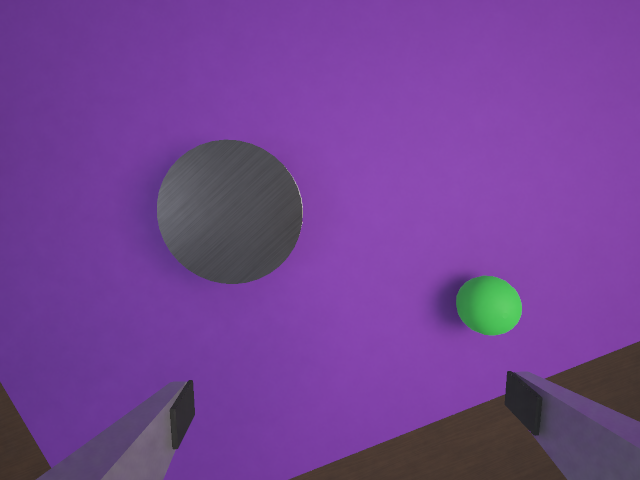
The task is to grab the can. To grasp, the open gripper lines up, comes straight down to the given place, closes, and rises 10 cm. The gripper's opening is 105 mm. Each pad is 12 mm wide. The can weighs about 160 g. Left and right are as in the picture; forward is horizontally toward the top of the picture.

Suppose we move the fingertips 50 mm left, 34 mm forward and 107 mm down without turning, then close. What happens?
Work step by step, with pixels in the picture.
Open fingertips: (168, 246) and (333, 244)
Their height above the table: 22 mm
Way in: clear.
The fingers overlap it by 13 mm from their tips.
Width at the pads: 77 mm
Once gripped, the pads press on it about 20° from head-on.
Weight: about 160 g
Center of mass: (236, 212), 21 mm horizontally from the middle of where it's gripped
The pads can hold that.
Answer: It's held firmly, and lifts cleanly.

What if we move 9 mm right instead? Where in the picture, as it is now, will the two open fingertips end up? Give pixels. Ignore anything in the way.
(220, 396) and (529, 386)

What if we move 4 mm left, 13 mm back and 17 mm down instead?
(202, 401) and (467, 393)

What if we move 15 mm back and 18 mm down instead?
(212, 403) and (475, 394)

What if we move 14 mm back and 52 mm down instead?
(231, 360) and (441, 354)

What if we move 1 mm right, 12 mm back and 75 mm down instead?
(241, 334) and (425, 330)

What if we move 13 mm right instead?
(235, 396) and (542, 386)

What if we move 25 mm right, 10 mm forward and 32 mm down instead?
(277, 327) and (517, 322)

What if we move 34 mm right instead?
(298, 394) and (600, 385)
